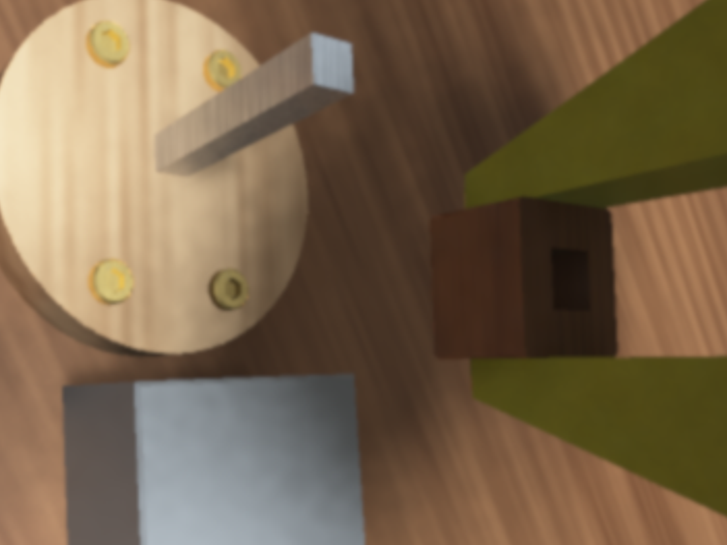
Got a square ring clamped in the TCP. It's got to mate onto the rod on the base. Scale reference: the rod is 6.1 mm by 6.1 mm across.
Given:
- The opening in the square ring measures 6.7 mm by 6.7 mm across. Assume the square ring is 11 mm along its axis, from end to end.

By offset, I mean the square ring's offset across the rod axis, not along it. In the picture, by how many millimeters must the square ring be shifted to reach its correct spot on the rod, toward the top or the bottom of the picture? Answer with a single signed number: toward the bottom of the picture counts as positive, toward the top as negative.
-31 mm
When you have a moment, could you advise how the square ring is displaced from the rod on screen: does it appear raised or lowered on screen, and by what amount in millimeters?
Lowered, 31 mm
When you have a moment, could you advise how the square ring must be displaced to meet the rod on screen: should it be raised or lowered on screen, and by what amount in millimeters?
Raised, 31 mm
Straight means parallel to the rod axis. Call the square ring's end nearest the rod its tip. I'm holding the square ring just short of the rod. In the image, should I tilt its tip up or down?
Down
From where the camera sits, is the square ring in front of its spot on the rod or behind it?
behind
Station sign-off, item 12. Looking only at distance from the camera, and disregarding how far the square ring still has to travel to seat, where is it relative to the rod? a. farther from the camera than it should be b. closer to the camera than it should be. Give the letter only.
a
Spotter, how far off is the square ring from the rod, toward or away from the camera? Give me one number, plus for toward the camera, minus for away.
-10 mm
